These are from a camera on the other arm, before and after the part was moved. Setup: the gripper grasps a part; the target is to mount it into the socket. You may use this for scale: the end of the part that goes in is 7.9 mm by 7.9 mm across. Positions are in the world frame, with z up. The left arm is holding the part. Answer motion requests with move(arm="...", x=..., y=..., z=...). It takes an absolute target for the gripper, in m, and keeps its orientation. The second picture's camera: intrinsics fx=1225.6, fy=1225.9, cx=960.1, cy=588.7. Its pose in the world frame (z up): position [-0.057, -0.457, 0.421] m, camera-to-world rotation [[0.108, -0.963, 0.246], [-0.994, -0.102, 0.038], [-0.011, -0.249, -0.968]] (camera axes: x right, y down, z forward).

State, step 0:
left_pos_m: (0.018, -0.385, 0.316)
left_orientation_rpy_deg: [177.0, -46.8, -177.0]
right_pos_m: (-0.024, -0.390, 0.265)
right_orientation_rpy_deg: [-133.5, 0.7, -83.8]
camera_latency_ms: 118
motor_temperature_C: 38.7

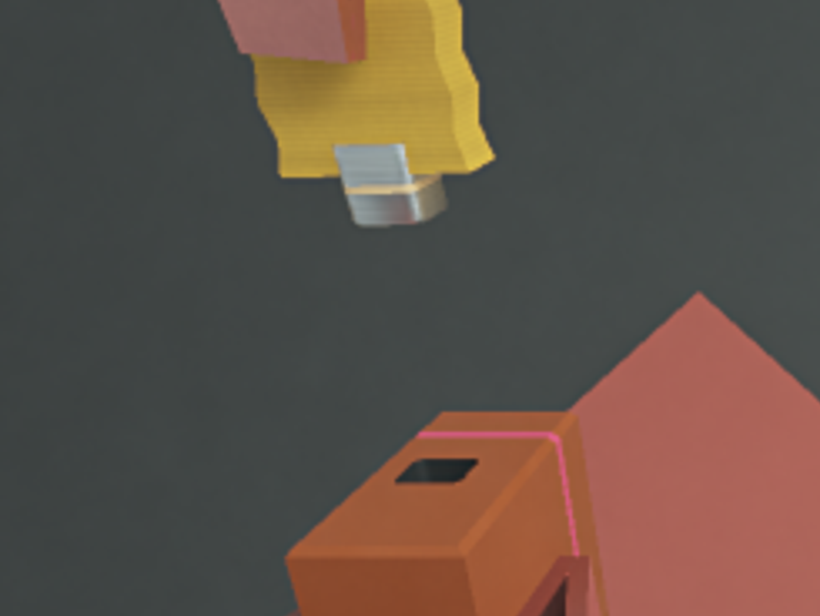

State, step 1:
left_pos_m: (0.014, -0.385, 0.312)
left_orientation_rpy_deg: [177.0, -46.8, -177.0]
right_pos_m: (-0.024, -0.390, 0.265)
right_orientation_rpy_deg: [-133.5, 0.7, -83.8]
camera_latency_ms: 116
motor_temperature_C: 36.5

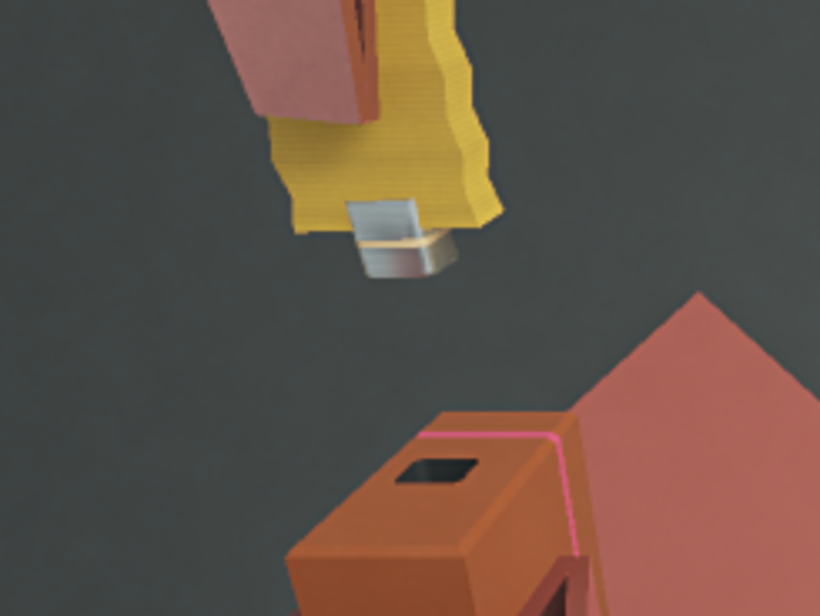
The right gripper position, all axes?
(-0.024, -0.390, 0.265)

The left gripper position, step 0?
(0.018, -0.385, 0.316)
